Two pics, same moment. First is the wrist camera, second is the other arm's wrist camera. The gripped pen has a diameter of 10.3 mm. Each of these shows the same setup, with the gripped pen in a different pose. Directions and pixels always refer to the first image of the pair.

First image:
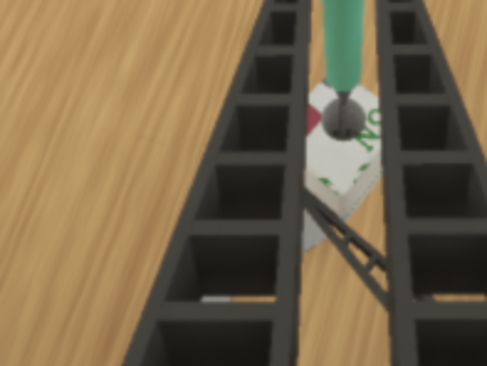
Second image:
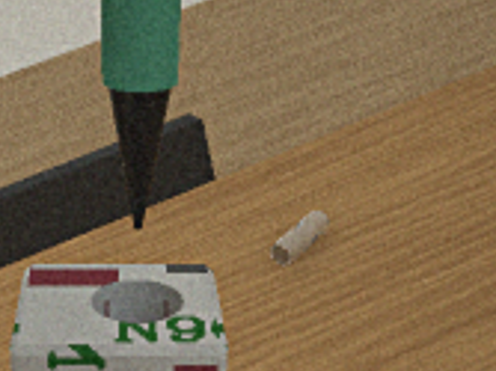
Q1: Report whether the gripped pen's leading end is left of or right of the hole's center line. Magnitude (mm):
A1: 0.0 mm
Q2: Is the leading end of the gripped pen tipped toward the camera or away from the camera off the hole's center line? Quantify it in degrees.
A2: 0°
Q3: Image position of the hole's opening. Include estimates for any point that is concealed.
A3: [343, 119]
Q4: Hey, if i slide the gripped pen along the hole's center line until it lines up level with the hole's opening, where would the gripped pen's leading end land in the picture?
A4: [343, 119]

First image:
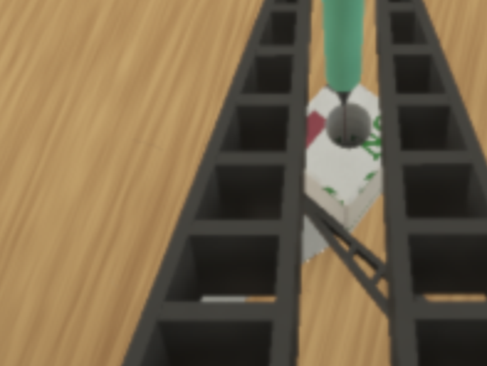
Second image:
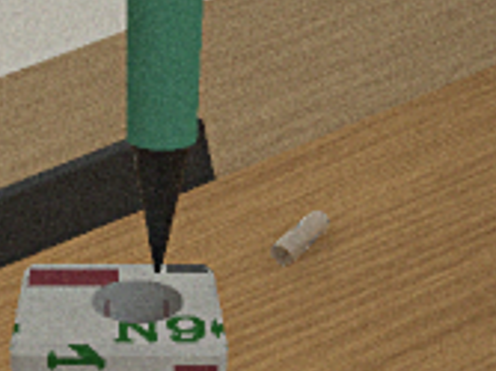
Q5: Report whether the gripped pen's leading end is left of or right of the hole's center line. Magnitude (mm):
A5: left, 1.7 mm
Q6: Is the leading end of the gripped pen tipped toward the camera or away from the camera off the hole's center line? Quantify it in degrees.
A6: 0°
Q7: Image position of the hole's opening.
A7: [348, 125]
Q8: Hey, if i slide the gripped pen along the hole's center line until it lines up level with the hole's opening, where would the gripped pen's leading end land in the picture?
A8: [343, 107]

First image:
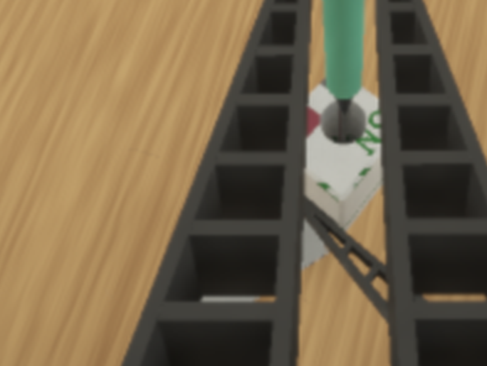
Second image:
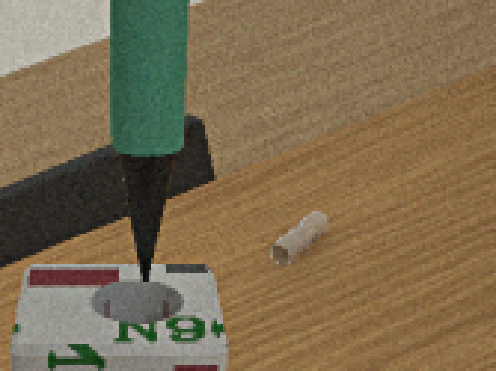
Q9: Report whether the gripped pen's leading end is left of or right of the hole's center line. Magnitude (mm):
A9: right, 0.2 mm
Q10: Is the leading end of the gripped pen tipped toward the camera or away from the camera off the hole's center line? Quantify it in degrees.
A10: 0°
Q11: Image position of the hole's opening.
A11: [343, 121]
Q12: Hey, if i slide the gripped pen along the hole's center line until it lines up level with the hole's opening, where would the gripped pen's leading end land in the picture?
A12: [344, 117]

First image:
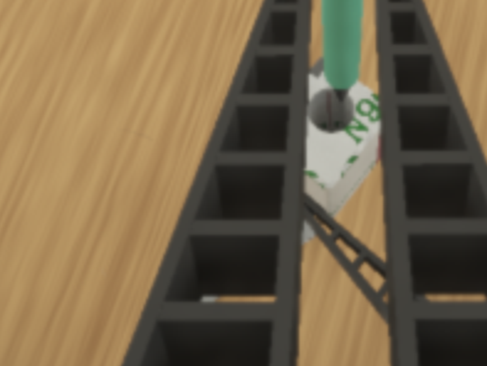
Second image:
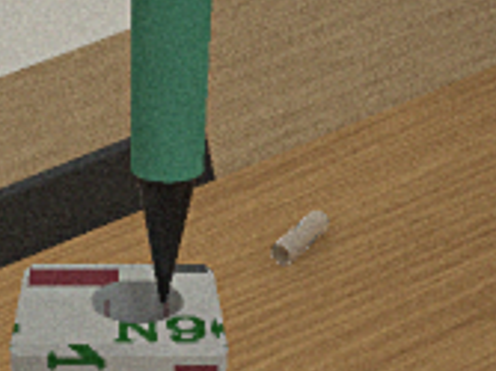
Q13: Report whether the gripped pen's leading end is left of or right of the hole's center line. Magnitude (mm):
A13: right, 3.2 mm
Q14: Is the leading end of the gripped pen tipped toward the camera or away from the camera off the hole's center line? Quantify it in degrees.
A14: 0°
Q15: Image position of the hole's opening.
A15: [331, 109]
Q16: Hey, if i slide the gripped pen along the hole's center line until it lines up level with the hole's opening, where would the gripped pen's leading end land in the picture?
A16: [341, 101]
